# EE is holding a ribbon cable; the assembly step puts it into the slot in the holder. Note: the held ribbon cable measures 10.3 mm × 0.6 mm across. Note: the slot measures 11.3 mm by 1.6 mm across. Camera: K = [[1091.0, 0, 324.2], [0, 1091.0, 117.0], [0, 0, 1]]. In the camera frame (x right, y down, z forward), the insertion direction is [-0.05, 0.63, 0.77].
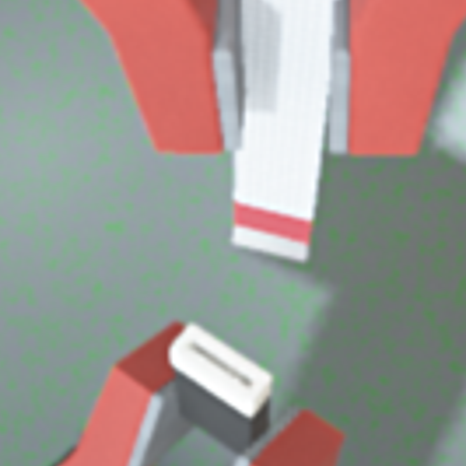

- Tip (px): [269, 249]
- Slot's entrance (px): [220, 362]
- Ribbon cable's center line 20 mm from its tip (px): [276, 162]
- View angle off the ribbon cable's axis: 33°
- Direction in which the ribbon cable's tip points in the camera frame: [-0.08, 0.64, 0.77]
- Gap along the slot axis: 16 mm
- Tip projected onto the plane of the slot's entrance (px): [268, 307]
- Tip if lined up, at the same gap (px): [218, 306]
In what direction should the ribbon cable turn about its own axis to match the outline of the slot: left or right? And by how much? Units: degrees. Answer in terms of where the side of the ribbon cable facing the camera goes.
20° left
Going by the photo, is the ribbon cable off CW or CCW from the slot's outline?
It's off 20° CCW.
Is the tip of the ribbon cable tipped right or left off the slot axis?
Left
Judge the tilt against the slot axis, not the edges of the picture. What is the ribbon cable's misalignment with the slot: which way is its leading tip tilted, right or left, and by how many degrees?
Left, 2 degrees
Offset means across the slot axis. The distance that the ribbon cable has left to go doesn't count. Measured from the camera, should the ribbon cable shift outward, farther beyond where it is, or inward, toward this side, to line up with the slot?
Inward
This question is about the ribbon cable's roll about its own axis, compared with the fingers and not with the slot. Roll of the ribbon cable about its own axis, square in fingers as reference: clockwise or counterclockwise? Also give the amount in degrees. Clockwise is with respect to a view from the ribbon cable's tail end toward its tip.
14° clockwise
